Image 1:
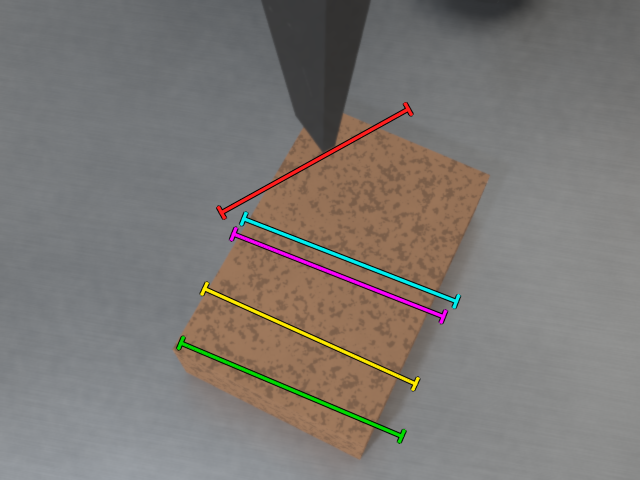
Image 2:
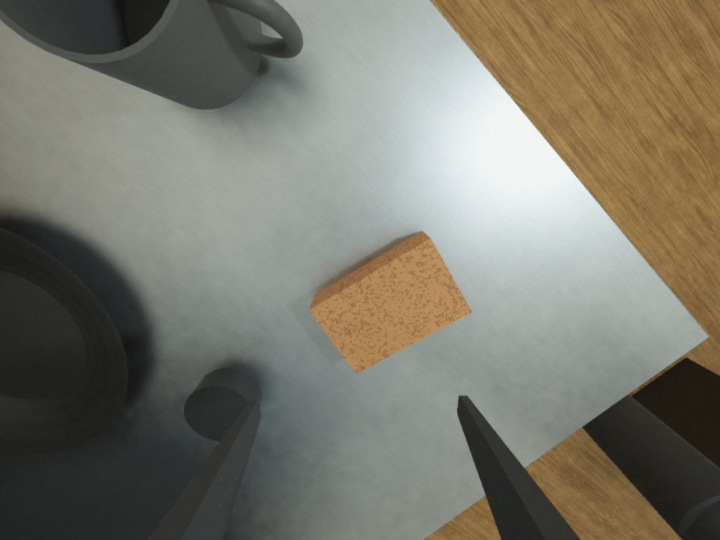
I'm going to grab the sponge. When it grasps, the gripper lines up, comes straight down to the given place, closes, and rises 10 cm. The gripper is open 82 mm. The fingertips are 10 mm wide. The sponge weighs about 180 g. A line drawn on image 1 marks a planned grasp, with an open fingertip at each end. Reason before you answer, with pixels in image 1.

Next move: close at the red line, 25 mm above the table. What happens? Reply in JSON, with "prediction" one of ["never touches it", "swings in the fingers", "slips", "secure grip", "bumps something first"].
Open fingertips: (221, 212) and (408, 109)
Way in: clear.
The fingers overlap it by 5 mm from their tips.
They meet a corner or a slope.
That's too steep for friction to hold.
Answer: {"prediction": "slips"}
